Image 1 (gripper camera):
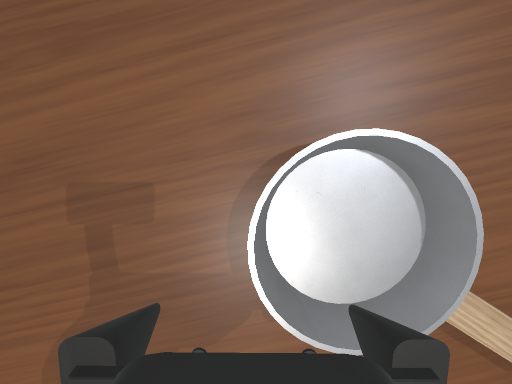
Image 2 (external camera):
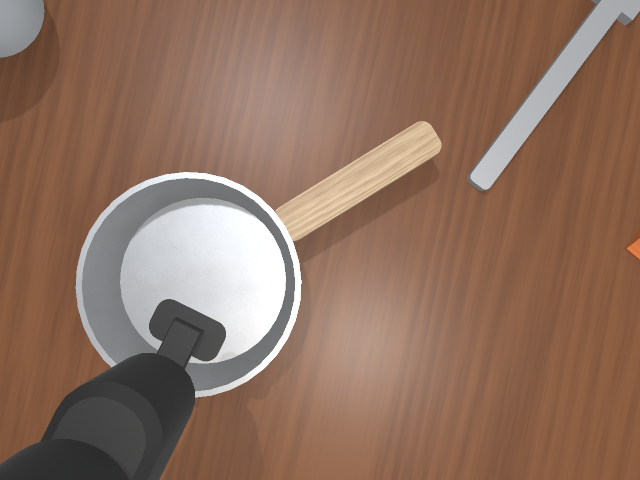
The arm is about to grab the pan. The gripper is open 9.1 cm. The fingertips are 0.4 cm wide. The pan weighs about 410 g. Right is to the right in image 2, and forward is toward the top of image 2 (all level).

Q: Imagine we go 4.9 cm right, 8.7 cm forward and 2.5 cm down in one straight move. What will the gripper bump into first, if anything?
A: Nothing
